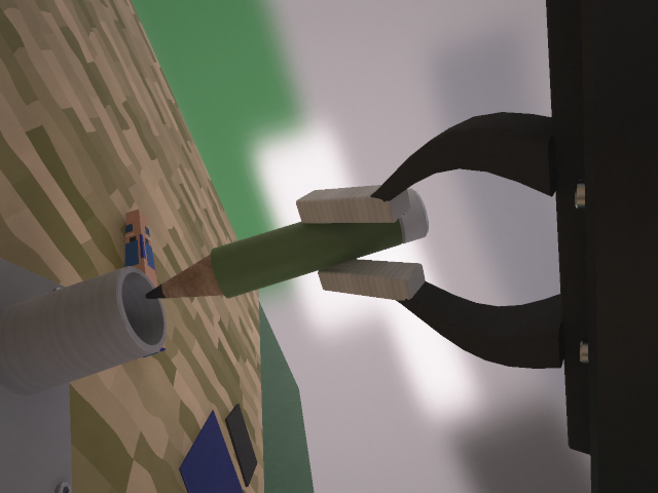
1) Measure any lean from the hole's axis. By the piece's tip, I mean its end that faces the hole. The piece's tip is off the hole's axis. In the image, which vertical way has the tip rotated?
Up
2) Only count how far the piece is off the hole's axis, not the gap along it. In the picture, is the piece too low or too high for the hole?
It's too high in the picture.
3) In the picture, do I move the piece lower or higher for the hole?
Move it lower in the picture.
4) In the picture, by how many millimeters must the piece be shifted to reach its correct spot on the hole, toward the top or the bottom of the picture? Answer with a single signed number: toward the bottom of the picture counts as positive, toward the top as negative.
+3.4 mm
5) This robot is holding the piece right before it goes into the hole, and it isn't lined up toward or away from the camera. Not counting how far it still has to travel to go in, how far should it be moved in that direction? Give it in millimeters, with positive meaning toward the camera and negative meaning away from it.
-1.4 mm
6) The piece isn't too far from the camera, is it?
No, it isn't.
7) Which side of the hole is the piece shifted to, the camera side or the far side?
The camera side, 1.4 mm.
